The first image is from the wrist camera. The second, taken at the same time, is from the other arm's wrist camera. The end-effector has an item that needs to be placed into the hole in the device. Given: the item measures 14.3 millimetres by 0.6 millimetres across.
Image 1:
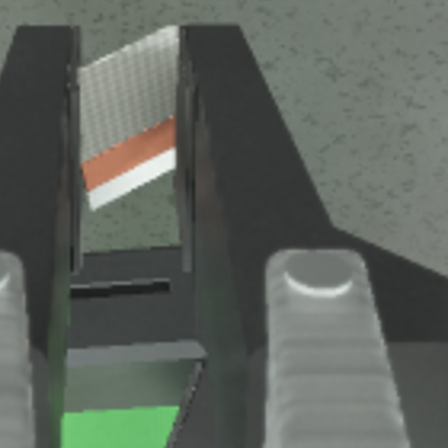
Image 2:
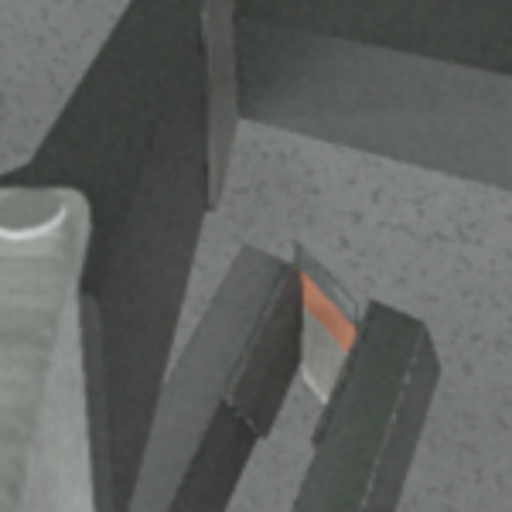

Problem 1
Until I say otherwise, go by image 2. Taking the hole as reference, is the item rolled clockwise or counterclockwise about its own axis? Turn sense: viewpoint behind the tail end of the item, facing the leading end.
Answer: counterclockwise

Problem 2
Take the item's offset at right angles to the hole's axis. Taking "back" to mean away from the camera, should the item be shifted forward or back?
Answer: forward

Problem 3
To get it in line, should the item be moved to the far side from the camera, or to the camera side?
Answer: To the camera side, 2.2 mm.

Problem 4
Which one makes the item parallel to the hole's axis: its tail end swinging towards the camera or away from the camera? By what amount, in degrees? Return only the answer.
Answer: 0°

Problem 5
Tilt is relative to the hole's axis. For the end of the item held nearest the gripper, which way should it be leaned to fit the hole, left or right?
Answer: right

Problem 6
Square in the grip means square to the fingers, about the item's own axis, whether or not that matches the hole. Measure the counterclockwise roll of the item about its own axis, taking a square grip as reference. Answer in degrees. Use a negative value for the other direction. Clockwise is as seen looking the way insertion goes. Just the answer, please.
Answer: 27
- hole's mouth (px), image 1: (116, 289)
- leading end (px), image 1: (141, 182)
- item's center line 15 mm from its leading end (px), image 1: (129, 109)
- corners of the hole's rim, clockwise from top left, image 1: (64, 287), (168, 280), (169, 290), (64, 298)
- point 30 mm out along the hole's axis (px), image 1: (84, 167)
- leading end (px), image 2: (324, 270)
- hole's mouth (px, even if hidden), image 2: (361, 99)
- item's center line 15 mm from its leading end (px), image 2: (329, 355)
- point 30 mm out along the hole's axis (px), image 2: (377, 288)
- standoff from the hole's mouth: 28.0 mm
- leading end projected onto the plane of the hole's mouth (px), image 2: (304, 94)
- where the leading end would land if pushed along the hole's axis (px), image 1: (164, 296)
